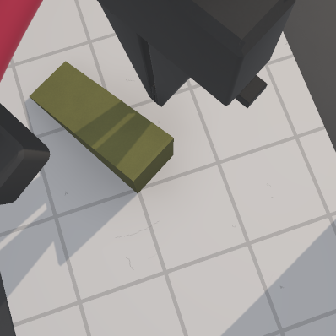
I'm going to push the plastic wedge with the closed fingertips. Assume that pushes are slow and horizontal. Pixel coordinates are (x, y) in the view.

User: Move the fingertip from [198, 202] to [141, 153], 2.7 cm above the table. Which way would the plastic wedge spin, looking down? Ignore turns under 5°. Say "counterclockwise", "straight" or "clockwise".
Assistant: straight
